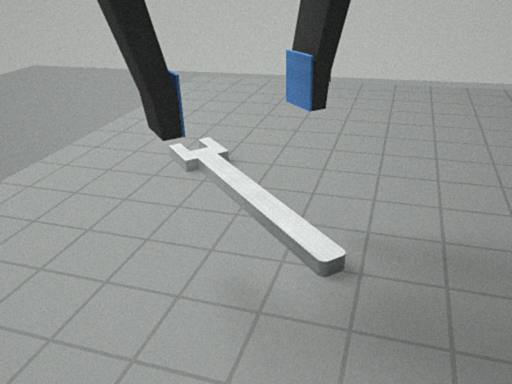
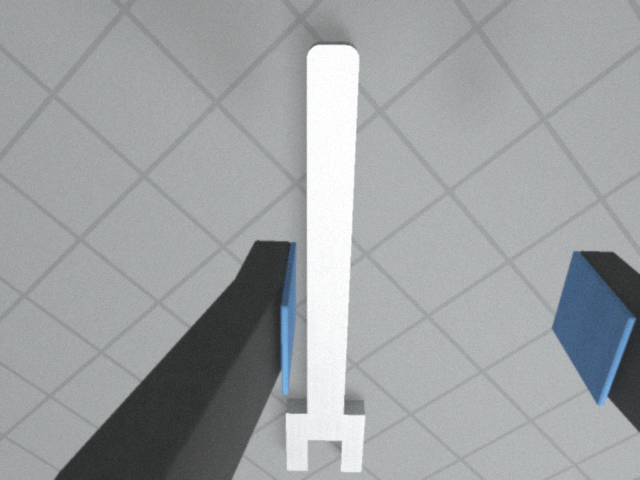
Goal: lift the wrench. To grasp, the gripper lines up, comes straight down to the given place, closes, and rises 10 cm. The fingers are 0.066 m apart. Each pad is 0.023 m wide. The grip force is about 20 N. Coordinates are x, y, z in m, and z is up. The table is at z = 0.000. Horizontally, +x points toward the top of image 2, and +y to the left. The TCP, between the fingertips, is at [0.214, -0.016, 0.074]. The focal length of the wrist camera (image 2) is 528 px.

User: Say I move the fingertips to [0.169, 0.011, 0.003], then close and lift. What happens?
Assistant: It's held firmly, and lifts cleanly.

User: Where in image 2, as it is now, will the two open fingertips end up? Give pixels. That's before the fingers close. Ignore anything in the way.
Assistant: [242, 281] and [403, 287]

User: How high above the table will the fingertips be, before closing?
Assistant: 0.003 m
